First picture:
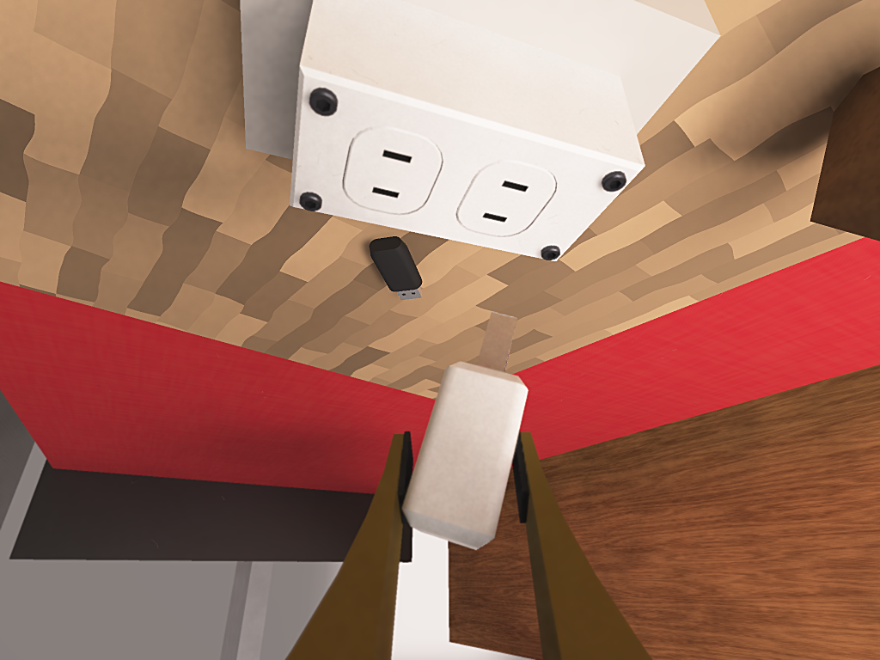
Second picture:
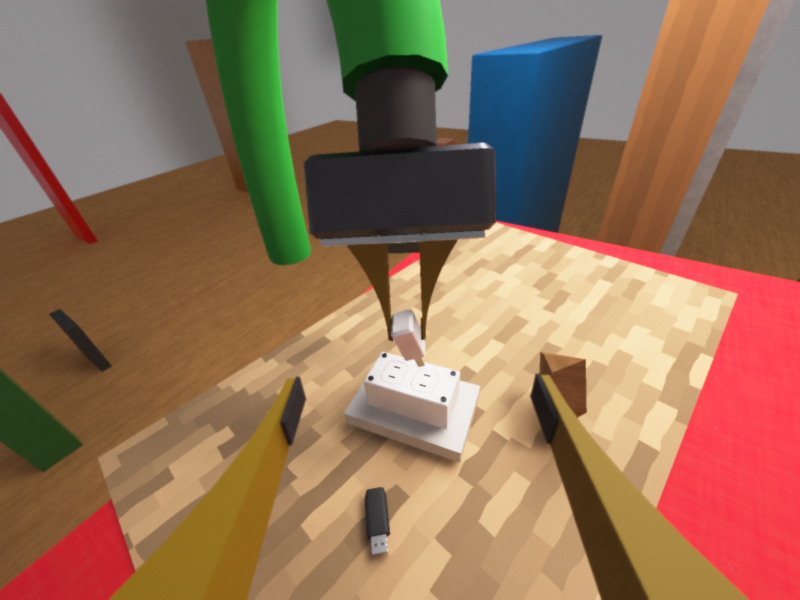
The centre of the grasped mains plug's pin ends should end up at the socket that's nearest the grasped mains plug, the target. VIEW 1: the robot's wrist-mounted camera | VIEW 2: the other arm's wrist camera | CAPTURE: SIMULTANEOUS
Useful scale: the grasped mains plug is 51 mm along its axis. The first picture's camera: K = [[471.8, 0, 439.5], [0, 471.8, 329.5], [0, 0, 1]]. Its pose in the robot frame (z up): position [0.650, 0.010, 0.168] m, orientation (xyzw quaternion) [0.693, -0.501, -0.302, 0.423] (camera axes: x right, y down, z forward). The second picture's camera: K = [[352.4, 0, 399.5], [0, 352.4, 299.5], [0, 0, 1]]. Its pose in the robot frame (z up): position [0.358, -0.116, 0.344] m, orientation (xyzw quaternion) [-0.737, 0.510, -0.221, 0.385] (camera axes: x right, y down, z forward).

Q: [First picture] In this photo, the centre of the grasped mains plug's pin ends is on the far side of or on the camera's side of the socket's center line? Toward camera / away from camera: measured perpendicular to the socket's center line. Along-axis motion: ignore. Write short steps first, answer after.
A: The first picture: tip at [502, 327], socket at [504, 202]
The second picture: tip at [421, 360], socket at [424, 380]
Let g be the gap along the axis, d the offset away from the first picture's camera, and s the offset to the right in the first picture
s ≈ -3.1 mm
In the first picture it looks 29.9 mm out along the axis: 0.74 g + 0.67 d + 0.01 s = 29.9
In the second picture it looks 16.8 mm out along the axis: 0.64 g - 0.76 d + 0.09 s = 16.8
Solving: g = 34.5 mm, d = 6.6 mm
=> Far side

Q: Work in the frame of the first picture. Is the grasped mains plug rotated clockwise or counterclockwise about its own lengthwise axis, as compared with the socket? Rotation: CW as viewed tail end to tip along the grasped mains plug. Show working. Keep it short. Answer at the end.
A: Across its tip, its midline runs from [490, 324] to [514, 330]
Matched to the socket, that would run from [491, 322] to [513, 331]
So it's rolled about 21° counterclockwise
=> Counterclockwise

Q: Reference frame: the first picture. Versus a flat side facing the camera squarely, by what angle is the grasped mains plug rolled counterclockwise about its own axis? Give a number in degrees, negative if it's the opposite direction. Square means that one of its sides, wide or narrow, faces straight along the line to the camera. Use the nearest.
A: 3

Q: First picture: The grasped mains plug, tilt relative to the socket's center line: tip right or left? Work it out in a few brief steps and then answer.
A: Tip at [502, 327]
50 mm back along its center line: [446, 535]
If it were straight, that would be at [518, 546]
The difference has a component of 71.3 px left
At about 4.89 px/mm, that's 71.3 / 4.89 = 14.6 mm
Its tail end leans asin(14.6 / 50) = 17° that way, so its tip points right
=> Right
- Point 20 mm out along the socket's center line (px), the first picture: [509, 263]
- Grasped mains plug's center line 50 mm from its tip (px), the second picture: [401, 321]
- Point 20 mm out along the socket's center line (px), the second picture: [424, 366]
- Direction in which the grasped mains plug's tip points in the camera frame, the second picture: [0.36, 0.73, 0.58]
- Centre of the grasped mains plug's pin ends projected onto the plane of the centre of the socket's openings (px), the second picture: [422, 386]
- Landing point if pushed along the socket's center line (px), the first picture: [494, 219]
